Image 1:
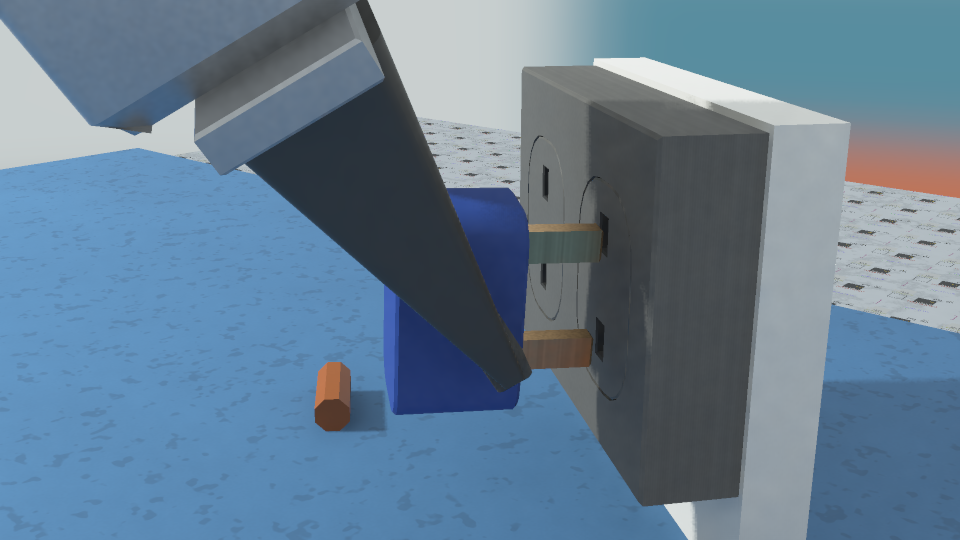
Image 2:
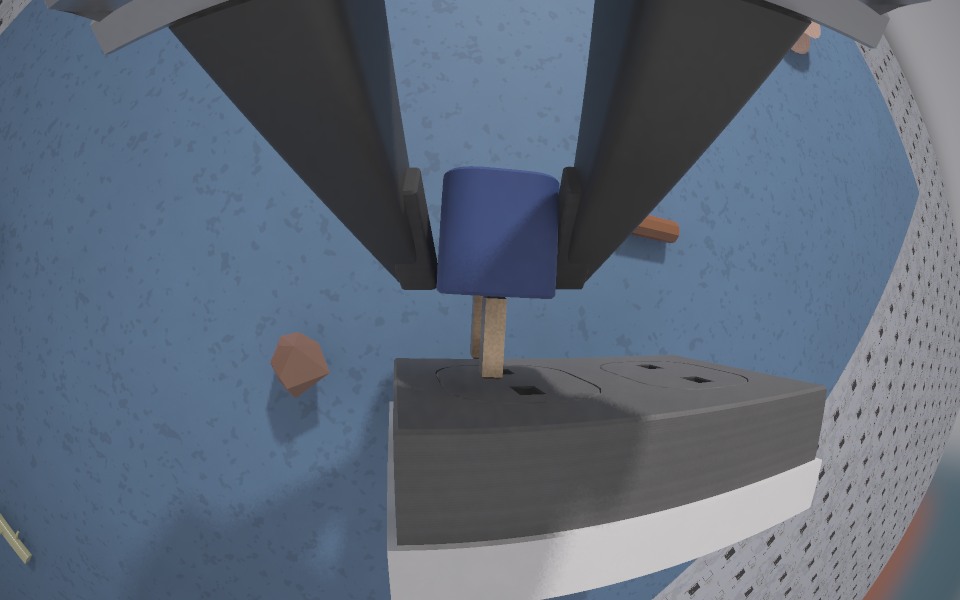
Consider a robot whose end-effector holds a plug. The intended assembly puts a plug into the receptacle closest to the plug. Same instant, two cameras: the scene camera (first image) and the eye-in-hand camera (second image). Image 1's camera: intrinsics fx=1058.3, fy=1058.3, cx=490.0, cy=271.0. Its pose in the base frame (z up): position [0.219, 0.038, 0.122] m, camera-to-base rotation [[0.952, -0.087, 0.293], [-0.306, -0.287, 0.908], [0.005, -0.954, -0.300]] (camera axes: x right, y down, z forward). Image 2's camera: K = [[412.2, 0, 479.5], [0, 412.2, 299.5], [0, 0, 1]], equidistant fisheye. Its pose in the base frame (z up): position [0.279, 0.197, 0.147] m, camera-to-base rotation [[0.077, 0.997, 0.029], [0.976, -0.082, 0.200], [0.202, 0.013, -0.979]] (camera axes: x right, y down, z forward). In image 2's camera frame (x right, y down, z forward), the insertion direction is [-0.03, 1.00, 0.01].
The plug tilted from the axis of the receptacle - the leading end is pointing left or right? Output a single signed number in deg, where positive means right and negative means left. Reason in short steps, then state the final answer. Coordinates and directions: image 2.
Leading end at (483, 365)
30 mm back along its center line: (490, 232)
If it were straight, that would be at (487, 233)
The difference has a component of 2.9 px right
At about 4.44 px/mm, that's 2.9 / 4.44 = 0.7 mm
Its tail end leans asin(0.7 / 30) = 1° that way, so its leading end points left
Final answer: -1
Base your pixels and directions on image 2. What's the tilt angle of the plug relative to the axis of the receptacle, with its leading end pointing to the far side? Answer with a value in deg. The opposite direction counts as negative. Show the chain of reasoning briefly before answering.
If it were straight, the plug would be seen about 81° from end-on
It's seen about 79° from end-on
Its tail end leans 81 - 79 = 2° to the near side, so its leading end points to the far side
Final answer: 2
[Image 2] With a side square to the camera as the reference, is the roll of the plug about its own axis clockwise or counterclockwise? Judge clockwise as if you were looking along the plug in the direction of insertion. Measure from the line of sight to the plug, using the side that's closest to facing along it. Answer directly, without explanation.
Counterclockwise
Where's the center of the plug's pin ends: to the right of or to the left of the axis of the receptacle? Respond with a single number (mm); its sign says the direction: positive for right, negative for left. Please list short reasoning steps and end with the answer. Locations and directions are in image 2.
Leading end at (483, 365), receptacle at (512, 379)
Gap along the axis ≈ 3.6 mm
Pushed straight in, it lands at (483, 381)
Its miss has a component of 29.6 px left
Scale that way ≈ 4.34 px/mm
Offset = 29.6 / 4.34 = 6.8 mm
Final answer: -6.8
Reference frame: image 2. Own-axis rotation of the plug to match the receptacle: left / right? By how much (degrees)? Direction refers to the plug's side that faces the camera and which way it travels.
5° right
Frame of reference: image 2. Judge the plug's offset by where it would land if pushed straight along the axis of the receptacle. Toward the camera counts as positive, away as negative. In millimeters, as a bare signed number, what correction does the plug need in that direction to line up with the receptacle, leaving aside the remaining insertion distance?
-2.7
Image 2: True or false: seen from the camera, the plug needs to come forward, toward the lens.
False
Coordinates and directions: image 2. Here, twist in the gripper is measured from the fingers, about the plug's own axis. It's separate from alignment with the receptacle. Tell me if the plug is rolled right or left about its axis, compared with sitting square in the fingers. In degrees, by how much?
8° right
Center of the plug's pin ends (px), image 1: (595, 296)
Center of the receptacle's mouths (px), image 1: (601, 287)
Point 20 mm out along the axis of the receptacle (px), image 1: (503, 293)
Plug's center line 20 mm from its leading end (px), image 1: (492, 299)
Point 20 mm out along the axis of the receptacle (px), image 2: (515, 294)
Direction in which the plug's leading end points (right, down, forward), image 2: [-0.05, 1.00, 0.03]
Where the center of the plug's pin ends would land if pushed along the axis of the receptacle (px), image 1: (613, 295)
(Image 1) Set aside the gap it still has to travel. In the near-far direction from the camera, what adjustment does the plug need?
Move it farther from the camera.
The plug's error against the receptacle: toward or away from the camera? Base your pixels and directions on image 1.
Toward
